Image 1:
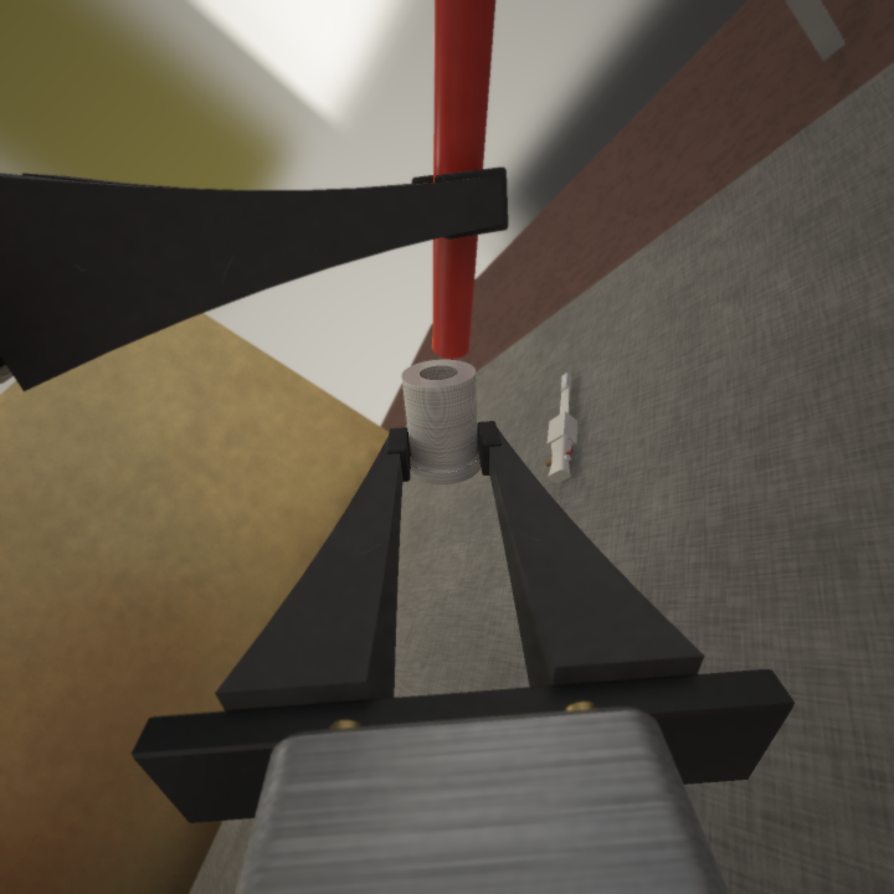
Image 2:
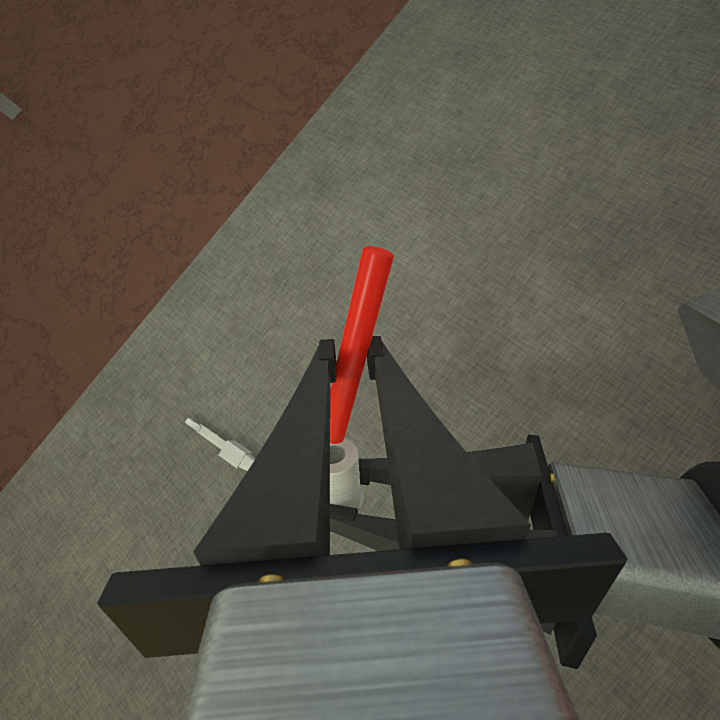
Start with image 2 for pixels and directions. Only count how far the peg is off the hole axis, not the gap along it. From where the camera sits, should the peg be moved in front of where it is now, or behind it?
in front
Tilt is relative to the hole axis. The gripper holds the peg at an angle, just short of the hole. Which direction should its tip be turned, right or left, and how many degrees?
Right, 16 degrees
